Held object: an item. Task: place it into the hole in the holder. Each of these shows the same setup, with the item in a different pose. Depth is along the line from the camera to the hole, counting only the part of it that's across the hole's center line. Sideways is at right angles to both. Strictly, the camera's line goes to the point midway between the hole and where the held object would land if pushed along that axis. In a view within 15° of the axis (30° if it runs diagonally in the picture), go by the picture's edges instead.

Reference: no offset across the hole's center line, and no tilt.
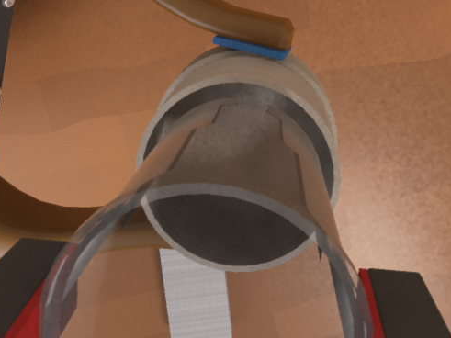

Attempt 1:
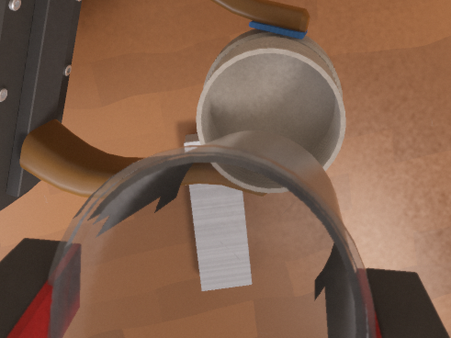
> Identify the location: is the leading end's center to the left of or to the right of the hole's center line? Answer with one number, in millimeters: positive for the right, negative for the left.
-2.0
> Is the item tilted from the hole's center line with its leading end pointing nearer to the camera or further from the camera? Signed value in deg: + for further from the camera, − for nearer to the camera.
+13

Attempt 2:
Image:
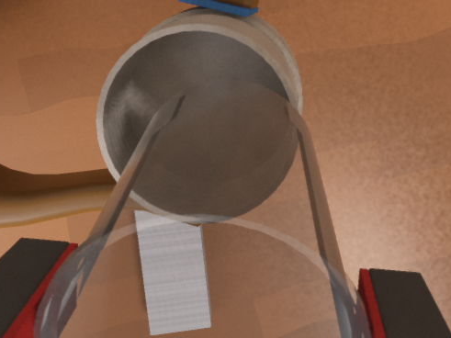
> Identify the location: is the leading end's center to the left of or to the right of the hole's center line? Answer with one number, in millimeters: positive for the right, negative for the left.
+9.6
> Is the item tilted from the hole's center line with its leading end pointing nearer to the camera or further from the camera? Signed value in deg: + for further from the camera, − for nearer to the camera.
-9
